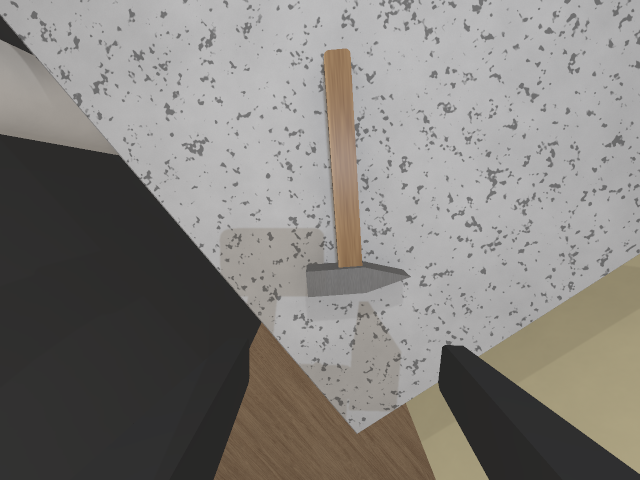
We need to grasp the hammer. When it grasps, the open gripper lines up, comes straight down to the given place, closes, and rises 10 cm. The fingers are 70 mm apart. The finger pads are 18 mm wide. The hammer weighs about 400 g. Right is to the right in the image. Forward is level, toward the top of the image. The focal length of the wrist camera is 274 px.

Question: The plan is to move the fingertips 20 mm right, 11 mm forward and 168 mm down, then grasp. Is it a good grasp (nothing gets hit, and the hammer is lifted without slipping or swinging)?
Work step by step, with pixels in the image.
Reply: Open fingertips: [315, 243] and [388, 246]
Their height above the table: 8 mm
Way in: clear.
The fingers overlap it by 11 mm from their tips.
Width at the pads: 22 mm
Once gripped, the pads press on it head-on.
Weight: about 400 g
Center of mass: [346, 265], 20 mm horizontally from the middle of where it's gripped
The pads can hold that.
Answer: Yes

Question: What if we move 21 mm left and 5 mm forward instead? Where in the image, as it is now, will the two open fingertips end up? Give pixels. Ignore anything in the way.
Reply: [190, 346] and [382, 353]

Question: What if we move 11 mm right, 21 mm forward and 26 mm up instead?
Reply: [262, 344] and [530, 353]

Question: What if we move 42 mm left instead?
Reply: [136, 357] and [325, 364]

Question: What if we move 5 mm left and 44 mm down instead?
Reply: [261, 308] and [394, 312]

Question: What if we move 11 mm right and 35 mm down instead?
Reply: [290, 316] and [432, 320]

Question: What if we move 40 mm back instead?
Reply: [253, 450] and [432, 456]

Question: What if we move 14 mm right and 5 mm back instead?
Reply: [288, 369] and [478, 376]

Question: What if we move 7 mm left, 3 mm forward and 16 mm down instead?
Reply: [243, 329] and [408, 334]
